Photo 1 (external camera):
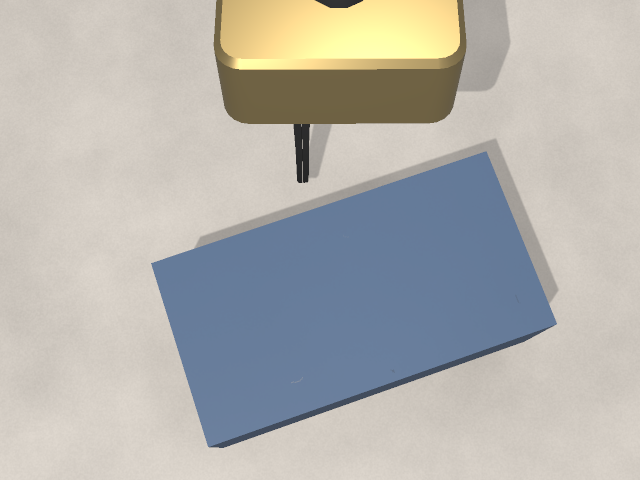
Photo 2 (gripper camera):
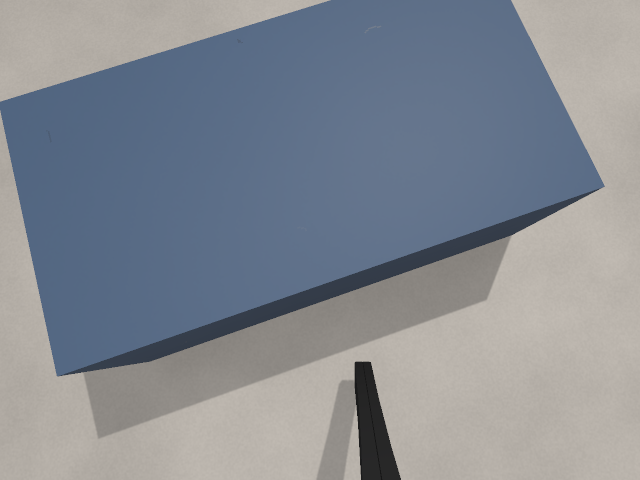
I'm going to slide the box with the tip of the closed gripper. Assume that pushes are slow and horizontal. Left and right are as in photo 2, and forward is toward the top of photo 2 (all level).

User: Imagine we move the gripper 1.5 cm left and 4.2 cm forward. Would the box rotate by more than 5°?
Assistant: No.
